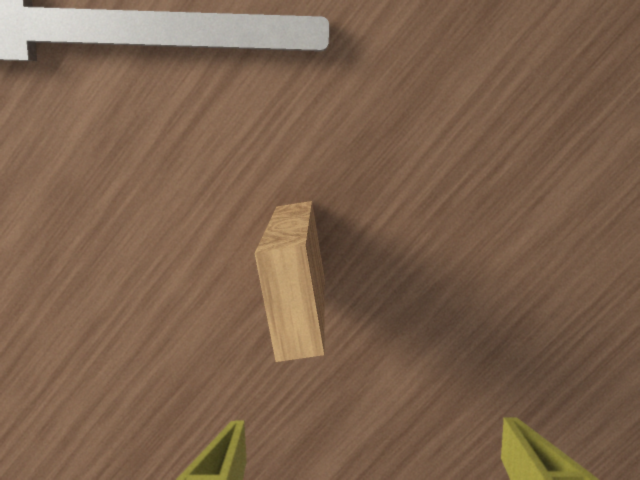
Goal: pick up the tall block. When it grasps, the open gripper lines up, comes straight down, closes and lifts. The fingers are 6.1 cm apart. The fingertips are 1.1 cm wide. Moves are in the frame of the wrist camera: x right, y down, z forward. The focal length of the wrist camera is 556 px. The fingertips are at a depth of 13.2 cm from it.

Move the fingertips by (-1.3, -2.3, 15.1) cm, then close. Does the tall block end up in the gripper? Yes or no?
Yes
